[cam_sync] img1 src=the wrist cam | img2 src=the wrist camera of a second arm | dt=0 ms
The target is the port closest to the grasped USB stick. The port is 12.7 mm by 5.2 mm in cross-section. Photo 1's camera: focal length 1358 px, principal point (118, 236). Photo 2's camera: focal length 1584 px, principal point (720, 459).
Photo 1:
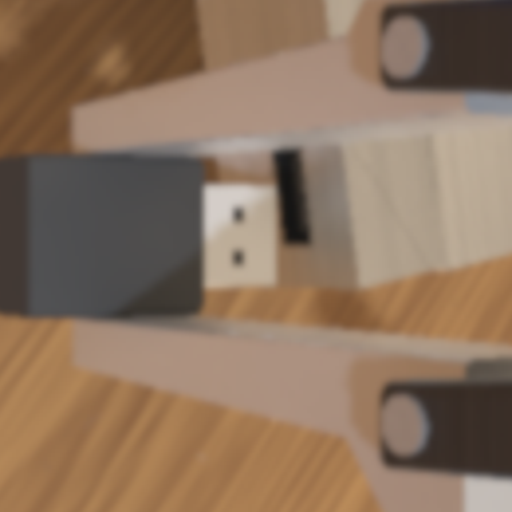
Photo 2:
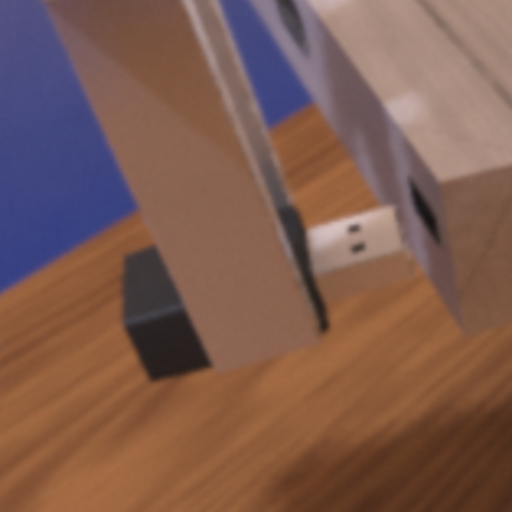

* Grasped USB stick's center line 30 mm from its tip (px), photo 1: (47, 236)
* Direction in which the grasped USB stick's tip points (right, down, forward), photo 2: [0.95, -0.30, 0.11]

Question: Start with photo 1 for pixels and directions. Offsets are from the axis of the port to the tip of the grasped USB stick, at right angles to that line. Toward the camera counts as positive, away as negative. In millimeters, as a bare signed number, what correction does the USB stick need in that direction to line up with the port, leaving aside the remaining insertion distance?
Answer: 1

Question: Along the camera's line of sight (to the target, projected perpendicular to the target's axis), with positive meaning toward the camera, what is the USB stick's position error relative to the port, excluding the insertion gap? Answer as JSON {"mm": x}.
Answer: {"mm": -1}
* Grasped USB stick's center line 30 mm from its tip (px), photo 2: (173, 307)

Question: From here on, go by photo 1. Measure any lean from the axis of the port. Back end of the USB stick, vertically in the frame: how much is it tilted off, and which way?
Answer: 10.0°, up

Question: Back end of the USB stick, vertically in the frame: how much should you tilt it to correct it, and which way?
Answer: 10.0°, down
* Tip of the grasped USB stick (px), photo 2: (404, 240)
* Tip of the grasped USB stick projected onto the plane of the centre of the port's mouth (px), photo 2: (435, 232)
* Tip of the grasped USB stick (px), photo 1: (266, 236)
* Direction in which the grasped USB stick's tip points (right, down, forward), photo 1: [0.87, 0.00, 0.50]
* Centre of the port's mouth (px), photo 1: (291, 195)
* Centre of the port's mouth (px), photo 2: (424, 211)
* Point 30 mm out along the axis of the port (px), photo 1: (97, 234)
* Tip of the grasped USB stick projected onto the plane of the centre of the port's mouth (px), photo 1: (290, 231)
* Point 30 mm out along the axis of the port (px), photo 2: (192, 269)

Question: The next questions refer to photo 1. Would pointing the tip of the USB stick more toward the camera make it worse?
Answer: Yes

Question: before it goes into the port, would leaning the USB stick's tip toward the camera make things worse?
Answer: yes
